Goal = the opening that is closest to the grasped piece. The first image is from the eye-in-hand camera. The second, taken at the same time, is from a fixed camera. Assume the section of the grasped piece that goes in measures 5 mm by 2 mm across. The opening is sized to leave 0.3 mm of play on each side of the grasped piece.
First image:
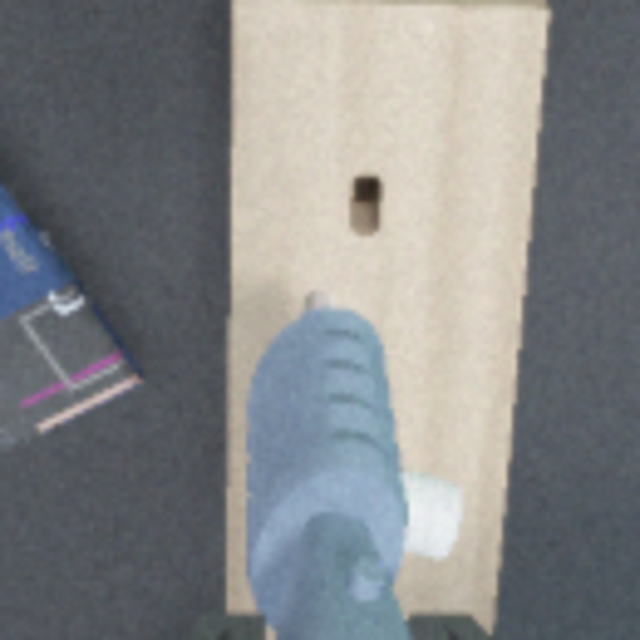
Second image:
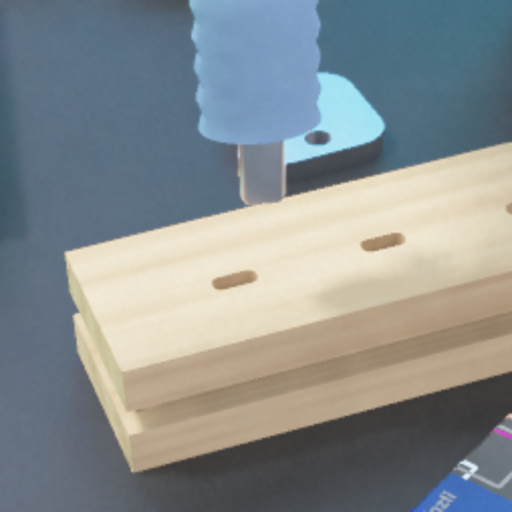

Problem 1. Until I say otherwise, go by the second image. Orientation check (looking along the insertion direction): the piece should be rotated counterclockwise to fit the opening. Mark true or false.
True
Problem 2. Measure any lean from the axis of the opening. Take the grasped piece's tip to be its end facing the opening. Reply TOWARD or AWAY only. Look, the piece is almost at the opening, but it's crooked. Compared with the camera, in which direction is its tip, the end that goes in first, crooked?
TOWARD
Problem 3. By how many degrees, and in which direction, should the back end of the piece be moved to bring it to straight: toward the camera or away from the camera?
2°, toward the camera
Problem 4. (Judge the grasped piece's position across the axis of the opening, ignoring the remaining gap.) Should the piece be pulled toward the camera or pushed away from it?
pushed
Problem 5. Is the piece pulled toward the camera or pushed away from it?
pulled
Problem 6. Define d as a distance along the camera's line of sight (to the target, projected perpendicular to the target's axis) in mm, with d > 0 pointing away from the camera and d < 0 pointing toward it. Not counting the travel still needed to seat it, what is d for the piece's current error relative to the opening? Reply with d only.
-3.4
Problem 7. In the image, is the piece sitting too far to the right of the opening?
Yes
